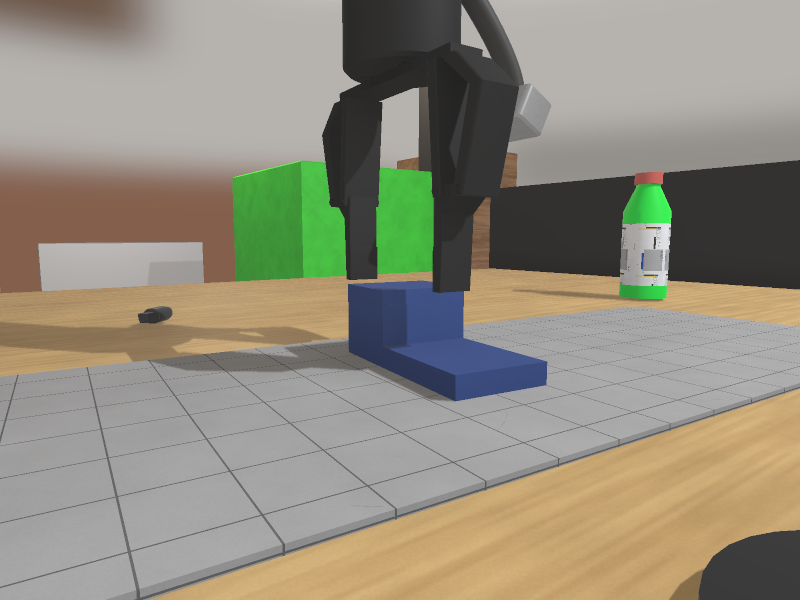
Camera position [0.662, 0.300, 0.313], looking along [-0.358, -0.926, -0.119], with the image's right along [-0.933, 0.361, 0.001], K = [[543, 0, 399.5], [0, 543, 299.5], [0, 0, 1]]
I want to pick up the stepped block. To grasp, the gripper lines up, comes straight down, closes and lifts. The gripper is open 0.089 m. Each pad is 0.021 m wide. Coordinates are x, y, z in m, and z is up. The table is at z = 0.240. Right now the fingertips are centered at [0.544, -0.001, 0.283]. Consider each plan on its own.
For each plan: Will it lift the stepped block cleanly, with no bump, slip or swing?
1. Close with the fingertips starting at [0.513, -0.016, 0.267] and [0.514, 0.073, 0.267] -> No.
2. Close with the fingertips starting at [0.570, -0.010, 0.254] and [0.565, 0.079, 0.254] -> No.
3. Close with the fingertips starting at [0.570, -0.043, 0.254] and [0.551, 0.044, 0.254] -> Yes.
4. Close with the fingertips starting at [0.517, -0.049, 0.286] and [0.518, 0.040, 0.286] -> No.
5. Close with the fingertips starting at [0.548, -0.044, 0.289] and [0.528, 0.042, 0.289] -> No.
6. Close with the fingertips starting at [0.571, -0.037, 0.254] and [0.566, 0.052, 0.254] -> Yes.
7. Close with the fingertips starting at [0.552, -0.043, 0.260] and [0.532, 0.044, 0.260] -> Yes.
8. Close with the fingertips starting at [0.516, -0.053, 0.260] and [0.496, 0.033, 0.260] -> No.
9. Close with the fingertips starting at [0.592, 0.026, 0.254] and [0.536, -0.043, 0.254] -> No.
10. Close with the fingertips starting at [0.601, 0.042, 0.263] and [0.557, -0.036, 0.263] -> No.
